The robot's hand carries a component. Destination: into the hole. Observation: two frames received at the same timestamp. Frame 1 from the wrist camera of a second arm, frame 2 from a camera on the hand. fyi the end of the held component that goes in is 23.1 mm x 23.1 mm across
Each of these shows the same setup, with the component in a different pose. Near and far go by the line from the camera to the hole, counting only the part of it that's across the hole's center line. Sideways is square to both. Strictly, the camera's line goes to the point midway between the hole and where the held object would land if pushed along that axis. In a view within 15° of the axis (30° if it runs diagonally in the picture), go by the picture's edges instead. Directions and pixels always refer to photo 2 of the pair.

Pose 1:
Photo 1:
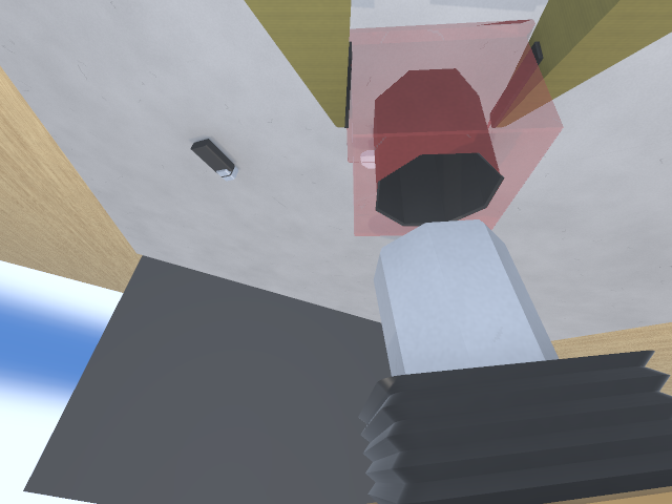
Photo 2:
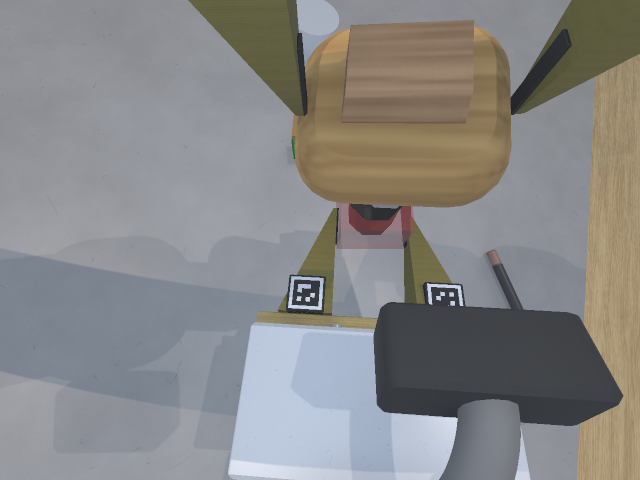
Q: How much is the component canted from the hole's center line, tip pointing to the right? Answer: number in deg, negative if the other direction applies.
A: 4

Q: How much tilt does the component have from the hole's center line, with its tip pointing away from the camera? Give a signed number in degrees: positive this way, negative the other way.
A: 9

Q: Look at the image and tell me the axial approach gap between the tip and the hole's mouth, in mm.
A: 15 mm

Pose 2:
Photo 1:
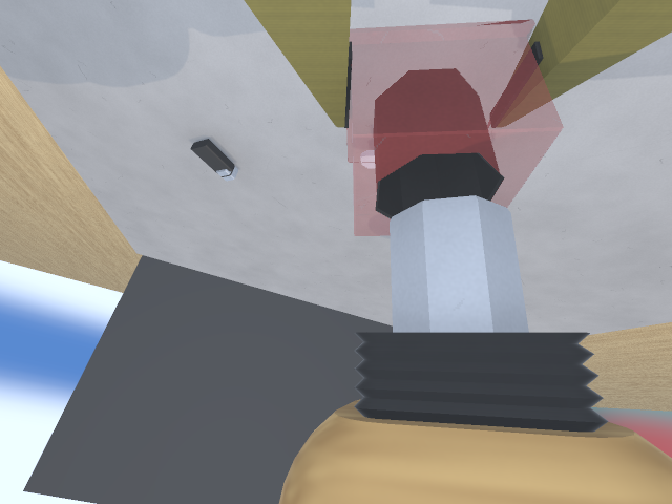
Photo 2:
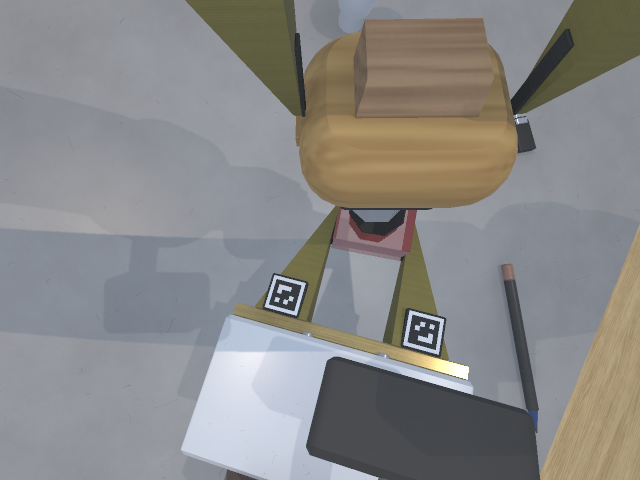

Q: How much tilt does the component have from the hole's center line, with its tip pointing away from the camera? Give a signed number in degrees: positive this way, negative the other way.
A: -9

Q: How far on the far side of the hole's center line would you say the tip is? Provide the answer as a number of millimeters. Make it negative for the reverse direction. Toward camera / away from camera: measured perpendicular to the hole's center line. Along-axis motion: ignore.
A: 2

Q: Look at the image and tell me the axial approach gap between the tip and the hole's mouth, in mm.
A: 5 mm
